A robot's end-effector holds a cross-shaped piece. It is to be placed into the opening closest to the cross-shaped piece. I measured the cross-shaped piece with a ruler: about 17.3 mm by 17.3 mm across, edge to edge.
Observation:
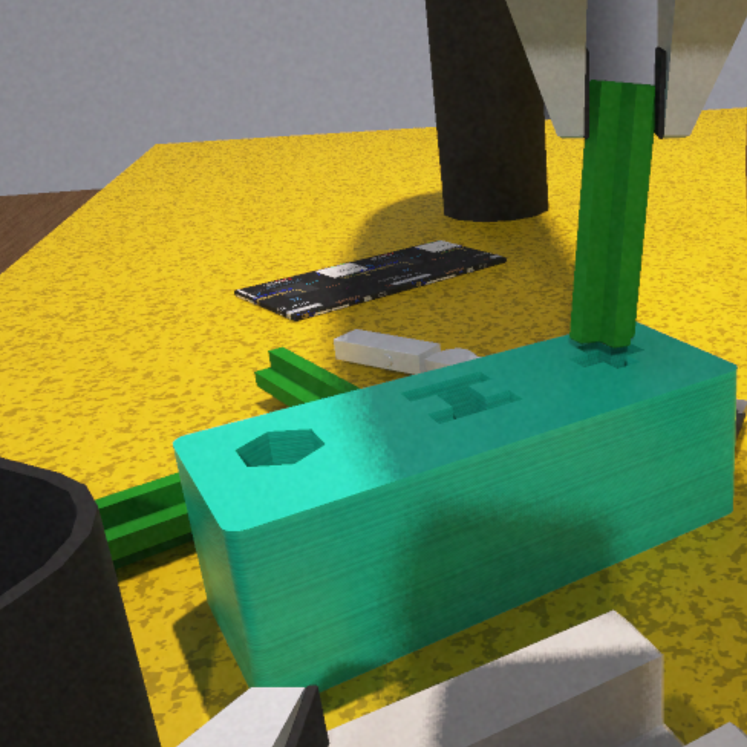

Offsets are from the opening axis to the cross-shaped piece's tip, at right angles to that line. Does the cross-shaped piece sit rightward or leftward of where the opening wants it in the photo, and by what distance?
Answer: Leftward, 1.1 mm
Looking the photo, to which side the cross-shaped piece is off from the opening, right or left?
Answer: Left
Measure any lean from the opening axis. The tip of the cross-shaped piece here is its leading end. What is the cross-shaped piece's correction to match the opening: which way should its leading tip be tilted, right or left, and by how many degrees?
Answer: Right, 6 degrees
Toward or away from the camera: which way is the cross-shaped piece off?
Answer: Away from the camera
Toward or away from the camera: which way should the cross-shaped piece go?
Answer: Toward the camera
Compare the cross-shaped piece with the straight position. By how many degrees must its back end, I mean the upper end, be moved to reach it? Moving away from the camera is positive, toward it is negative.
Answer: -5°
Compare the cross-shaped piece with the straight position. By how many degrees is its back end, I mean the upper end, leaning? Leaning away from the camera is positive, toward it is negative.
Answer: +5°
